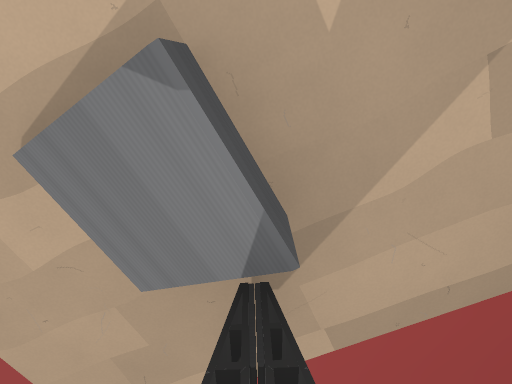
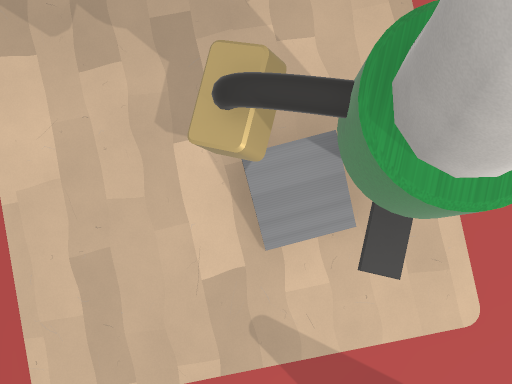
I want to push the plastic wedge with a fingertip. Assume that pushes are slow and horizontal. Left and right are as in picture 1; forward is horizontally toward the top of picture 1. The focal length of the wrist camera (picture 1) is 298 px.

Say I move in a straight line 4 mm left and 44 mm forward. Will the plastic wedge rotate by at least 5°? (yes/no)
yes

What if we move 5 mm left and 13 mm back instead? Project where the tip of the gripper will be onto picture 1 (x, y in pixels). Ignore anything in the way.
(240, 330)

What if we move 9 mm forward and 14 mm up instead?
(256, 313)
